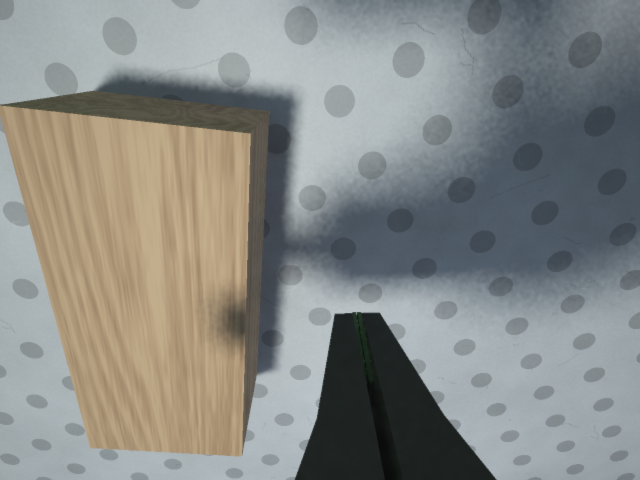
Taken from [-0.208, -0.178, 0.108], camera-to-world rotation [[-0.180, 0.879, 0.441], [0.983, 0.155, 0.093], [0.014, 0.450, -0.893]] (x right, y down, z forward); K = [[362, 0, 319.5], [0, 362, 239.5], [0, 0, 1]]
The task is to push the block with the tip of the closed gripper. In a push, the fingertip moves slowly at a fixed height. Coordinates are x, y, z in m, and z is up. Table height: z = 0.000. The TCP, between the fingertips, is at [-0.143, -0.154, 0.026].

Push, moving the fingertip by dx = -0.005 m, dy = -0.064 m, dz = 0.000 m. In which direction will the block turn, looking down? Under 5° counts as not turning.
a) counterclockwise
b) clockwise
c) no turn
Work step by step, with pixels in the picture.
The push goes from [356, 322] to [125, 274].
In the picture, it goes mostly left.
The center of mass is at [174, 289]. Projected to the push's height, it's at [163, 307].
The push's line passes above the center of mass.
Pushing left, above the center of mass, turns it counterclockwise.
Answer: a

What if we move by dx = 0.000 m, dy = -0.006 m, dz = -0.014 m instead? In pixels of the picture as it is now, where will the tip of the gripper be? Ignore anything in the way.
[333, 291]
